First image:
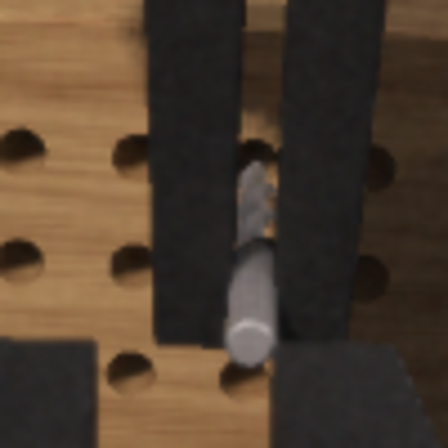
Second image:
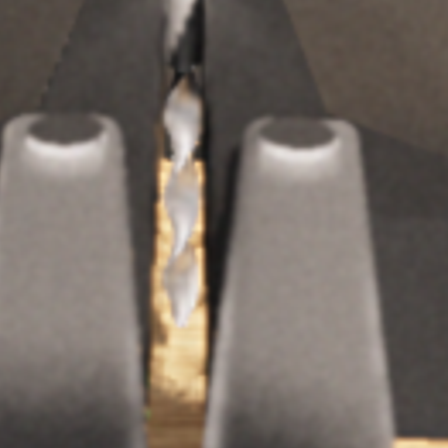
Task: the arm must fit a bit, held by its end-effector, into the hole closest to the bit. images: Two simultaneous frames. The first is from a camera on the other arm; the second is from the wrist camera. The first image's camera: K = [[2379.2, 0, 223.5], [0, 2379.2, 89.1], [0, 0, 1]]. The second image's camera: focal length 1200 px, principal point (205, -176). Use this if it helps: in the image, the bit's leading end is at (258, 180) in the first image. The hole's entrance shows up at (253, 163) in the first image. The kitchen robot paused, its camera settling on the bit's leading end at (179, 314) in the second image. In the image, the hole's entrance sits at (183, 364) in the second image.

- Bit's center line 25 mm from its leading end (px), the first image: (254, 251)
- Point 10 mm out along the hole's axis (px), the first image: (251, 195)
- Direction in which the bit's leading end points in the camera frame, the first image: [0.03, -0.21, 0.98]
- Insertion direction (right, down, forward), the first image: [0.03, -0.27, 0.96]
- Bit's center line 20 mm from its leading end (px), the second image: (182, 139)
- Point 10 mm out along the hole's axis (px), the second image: (185, 276)
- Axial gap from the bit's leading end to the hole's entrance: 5.8 mm
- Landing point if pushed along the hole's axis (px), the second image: (178, 365)
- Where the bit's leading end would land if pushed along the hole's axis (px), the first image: (259, 161)

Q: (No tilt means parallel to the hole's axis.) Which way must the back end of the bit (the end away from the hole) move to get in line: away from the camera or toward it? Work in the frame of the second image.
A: Away from the camera
